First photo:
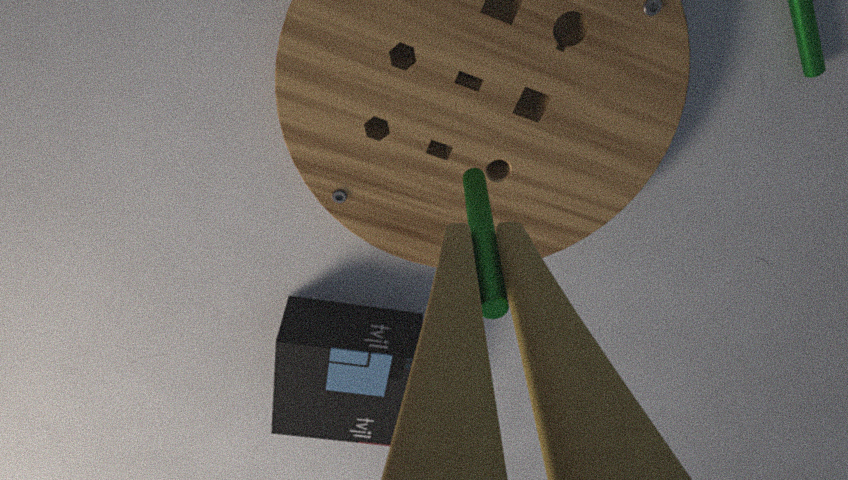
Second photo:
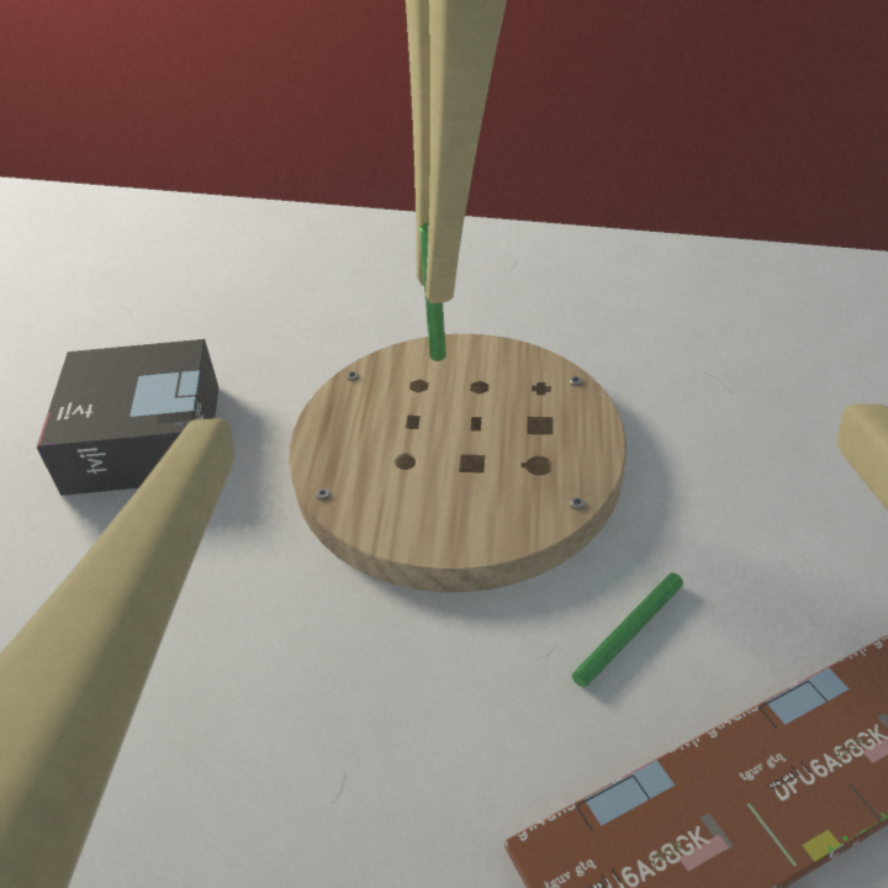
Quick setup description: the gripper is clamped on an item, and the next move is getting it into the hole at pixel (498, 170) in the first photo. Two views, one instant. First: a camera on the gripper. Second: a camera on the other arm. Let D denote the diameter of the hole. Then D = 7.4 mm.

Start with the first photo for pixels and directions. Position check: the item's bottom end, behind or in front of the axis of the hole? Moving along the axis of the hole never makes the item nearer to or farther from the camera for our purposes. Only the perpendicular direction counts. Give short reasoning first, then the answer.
The first photo: tip at (473, 176), hole at (498, 170)
The second photo: tip at (438, 356), hole at (406, 461)
Let g be the gap along the axis, d the offset away from the first photo's camera, and s the offset to the right in the first photo
s ≈ -7.4 mm
In the first photo it looks 0.1 mm out along the axis: 0.48 g + 0.87 d + 0.03 s = 0.1
In the second photo it looks 34.8 mm out along the axis: 0.7 g - 0.27 d - 0.66 s = 34.8
Solving: g = 35.4 mm, d = -19.1 mm
So: in front
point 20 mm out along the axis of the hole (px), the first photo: (505, 202)
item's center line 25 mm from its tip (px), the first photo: (481, 230)
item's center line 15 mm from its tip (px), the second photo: (435, 321)
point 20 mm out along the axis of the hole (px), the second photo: (401, 421)
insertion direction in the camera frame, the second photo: [0.05, 0.71, 0.70]
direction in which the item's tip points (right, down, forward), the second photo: [0.05, 0.71, 0.70]
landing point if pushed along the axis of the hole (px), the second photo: (443, 430)
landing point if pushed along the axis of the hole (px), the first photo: (465, 121)
